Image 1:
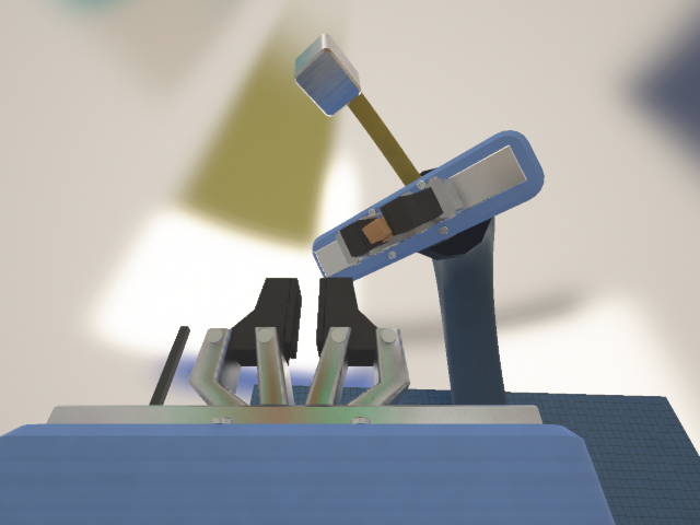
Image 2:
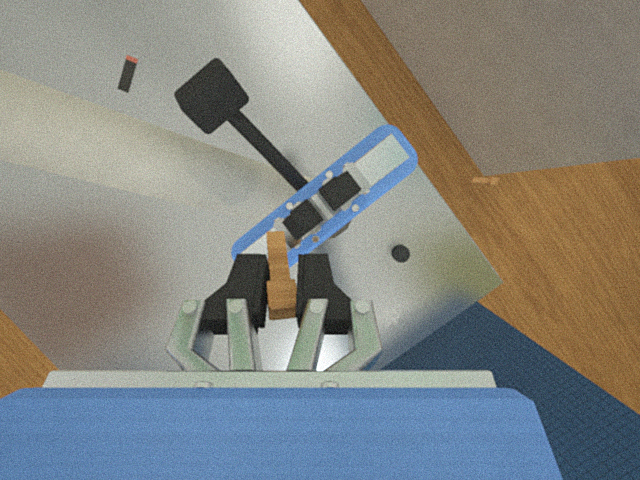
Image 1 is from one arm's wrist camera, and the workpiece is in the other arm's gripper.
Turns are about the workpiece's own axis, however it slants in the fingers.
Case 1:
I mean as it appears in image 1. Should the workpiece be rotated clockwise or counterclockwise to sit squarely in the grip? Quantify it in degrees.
7° clockwise
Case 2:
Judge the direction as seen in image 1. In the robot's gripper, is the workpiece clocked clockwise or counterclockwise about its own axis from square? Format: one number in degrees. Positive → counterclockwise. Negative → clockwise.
7
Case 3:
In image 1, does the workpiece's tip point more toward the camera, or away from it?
toward
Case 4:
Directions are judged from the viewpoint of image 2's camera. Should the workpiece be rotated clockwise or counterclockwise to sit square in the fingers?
counterclockwise
